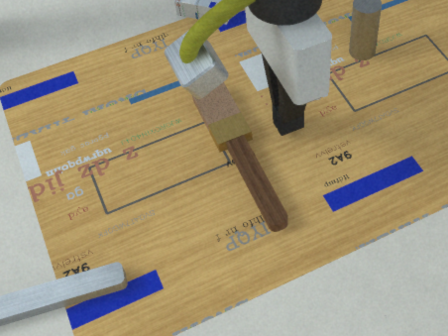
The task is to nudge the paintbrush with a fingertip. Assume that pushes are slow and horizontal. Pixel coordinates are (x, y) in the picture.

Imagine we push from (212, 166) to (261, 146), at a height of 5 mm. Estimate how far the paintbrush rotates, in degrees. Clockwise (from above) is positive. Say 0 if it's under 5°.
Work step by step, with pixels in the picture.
In the picture, it goes mostly right.
The center of mass is at (236, 144).
The push's line passes below the center of mass.
Pushing right, below the center of mass, turns it counterclockwise.
Answer: -27
